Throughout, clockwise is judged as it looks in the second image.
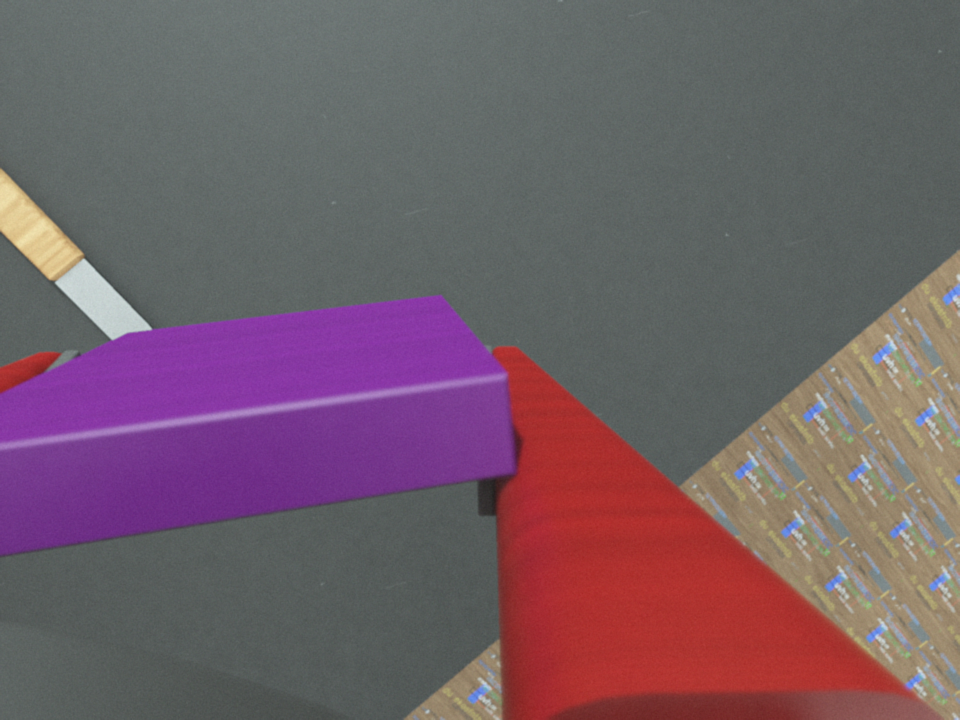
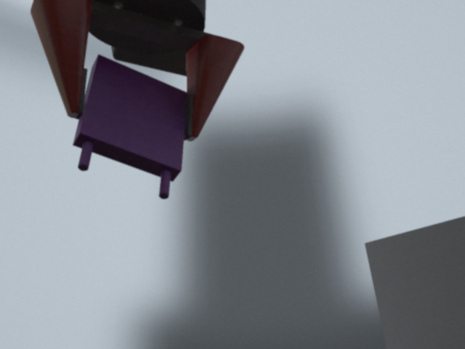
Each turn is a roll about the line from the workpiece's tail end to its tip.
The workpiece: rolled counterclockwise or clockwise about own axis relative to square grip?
Clockwise
